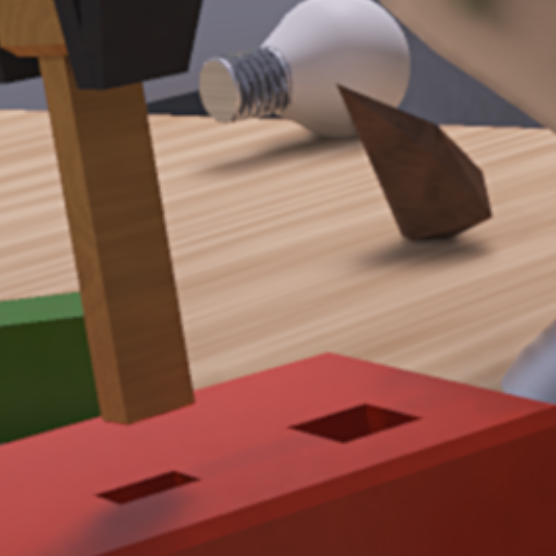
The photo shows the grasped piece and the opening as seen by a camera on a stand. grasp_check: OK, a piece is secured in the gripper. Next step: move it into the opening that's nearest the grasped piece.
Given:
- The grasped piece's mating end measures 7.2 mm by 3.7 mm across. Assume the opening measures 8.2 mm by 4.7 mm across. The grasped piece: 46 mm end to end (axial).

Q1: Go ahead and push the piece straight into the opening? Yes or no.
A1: No. Tilt the piece's top 2.2° toward the viewer, pivoting on its tip. Twist it 4.6° clockwise, as seen from its top. Shift the piece 1 mm to the left and 1 mm toward the viewer. Then push it straight in.
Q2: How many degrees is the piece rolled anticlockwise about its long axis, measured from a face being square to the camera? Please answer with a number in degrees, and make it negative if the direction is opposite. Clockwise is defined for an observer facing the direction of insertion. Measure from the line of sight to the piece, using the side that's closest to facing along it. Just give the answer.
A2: 33.4
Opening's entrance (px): (147, 487)
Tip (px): (149, 413)
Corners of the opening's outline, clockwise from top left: (92, 495), (173, 470), (202, 479), (120, 505)
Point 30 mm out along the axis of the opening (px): (96, 140)
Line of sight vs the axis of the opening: 73.3°
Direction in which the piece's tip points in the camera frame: [0.13, 0.96, 0.25]
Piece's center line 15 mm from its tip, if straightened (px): (124, 241)
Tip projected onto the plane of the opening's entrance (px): (159, 483)
